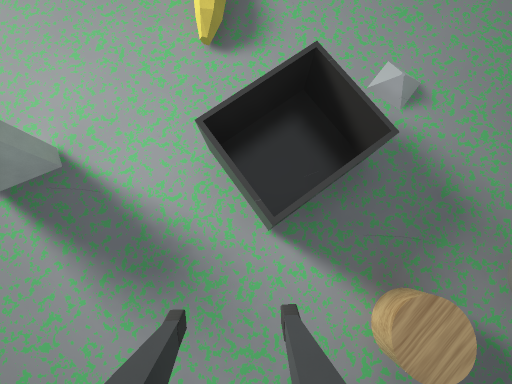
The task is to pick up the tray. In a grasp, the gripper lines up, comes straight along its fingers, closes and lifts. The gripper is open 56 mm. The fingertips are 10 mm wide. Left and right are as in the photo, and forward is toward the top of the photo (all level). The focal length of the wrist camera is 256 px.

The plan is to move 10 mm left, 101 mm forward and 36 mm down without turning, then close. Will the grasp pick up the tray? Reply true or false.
true

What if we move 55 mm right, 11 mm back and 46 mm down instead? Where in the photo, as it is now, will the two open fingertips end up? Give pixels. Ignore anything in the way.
(273, 318) and (347, 314)
